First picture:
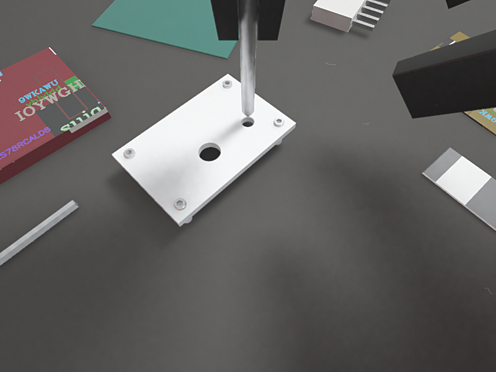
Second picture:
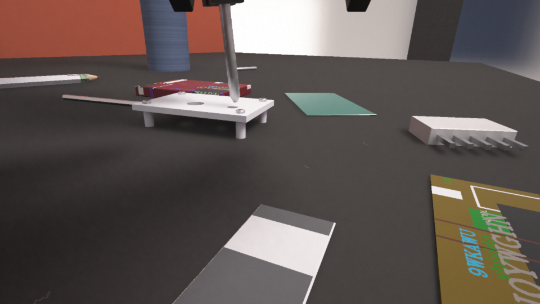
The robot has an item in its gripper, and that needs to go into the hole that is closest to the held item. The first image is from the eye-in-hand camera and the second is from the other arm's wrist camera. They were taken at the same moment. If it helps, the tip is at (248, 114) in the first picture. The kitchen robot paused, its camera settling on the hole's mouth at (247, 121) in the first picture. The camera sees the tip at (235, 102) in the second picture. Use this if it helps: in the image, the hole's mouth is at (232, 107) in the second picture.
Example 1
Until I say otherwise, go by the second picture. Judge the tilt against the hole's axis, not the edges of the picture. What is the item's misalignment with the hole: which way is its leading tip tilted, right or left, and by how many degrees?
Right, 5 degrees
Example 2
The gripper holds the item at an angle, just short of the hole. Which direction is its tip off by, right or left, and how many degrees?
Right, 5 degrees
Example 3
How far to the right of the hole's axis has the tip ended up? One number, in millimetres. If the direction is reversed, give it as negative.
1.7
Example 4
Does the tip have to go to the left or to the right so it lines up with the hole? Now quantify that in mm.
Left, 1.7 mm
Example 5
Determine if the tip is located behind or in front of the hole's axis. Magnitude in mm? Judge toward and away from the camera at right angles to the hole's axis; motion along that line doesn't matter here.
Behind, 0.5 mm
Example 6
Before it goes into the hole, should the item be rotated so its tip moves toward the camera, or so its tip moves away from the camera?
It should be rotated so its tip moves toward the camera.
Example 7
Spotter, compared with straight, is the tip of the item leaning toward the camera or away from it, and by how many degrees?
Away from the camera, 2°
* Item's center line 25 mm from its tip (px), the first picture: (248, 74)
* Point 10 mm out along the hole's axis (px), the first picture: (247, 106)
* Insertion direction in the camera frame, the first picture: [0.00, 0.47, 0.88]
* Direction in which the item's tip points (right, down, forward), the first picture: [0.00, 0.37, 0.93]
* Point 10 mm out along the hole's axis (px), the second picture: (232, 88)
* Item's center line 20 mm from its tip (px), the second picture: (231, 64)
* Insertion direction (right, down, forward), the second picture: [-0.02, 0.93, 0.36]
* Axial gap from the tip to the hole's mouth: 2.6 mm
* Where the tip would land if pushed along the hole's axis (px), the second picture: (235, 106)
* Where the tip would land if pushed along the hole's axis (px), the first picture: (248, 118)
